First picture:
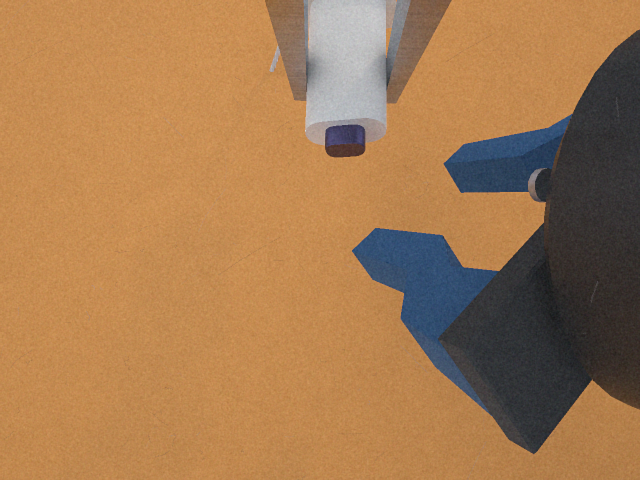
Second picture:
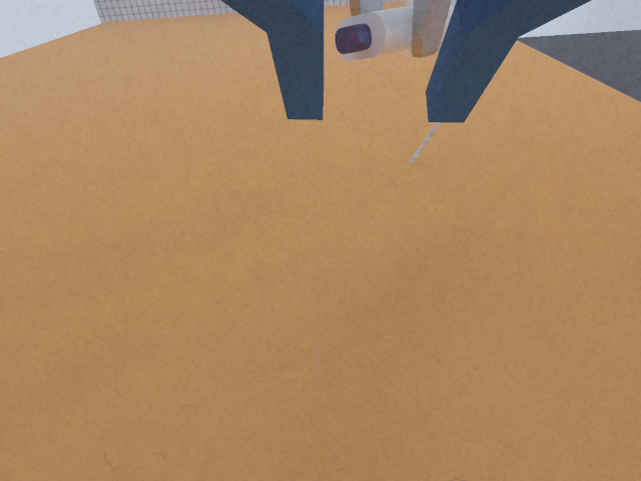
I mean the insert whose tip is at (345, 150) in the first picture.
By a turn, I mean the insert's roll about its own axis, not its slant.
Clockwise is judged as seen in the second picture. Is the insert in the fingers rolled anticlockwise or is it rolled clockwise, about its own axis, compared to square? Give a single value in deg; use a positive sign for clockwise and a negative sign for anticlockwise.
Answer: -12

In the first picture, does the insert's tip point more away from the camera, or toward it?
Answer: Toward

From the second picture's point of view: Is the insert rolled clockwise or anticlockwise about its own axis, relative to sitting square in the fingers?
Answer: Anticlockwise

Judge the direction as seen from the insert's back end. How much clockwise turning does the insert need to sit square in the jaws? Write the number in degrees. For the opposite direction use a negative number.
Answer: -12

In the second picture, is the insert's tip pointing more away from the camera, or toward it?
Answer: Toward

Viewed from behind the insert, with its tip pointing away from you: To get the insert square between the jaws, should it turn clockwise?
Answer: No
